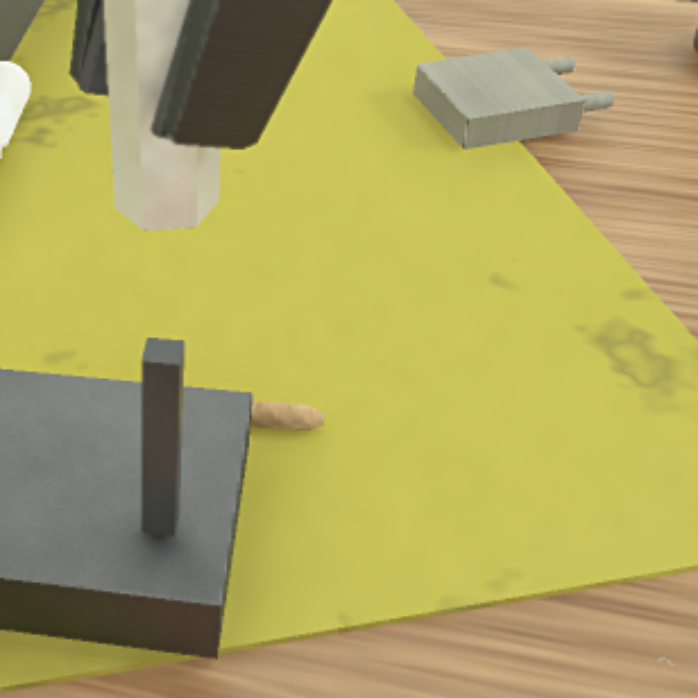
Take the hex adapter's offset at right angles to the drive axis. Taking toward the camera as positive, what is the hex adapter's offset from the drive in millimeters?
1.4 mm

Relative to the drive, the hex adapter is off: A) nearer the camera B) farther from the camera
A

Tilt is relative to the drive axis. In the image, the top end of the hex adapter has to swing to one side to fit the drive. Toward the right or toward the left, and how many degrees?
Toward the right, 2°

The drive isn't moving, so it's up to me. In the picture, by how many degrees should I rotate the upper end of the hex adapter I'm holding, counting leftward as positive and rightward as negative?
-2°

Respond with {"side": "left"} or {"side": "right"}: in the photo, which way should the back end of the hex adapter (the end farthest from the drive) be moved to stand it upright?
{"side": "right"}

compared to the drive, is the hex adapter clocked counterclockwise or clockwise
clockwise

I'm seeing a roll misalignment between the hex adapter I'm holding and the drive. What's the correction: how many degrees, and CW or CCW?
18° CCW

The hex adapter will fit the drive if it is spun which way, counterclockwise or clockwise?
counterclockwise
